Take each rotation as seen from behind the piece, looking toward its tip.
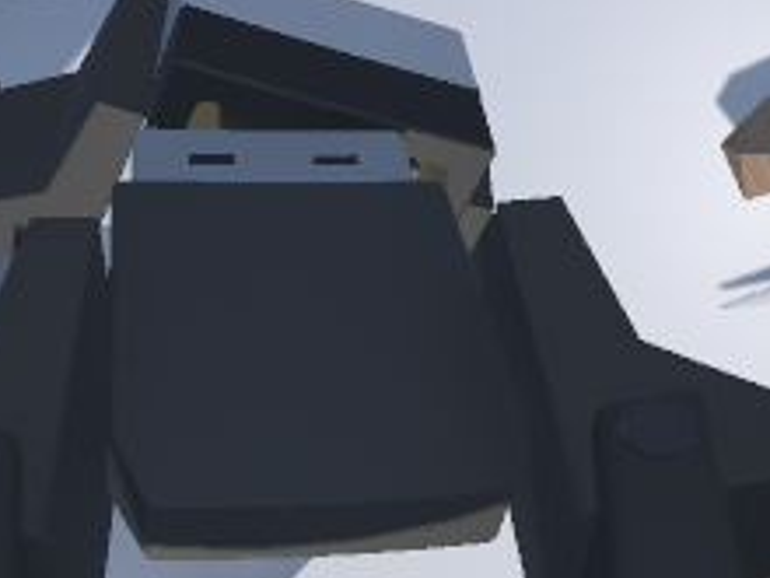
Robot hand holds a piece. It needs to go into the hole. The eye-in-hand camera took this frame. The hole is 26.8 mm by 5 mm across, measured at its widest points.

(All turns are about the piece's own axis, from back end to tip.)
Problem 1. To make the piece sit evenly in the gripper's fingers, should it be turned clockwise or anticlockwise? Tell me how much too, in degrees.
anticlockwise, 7°
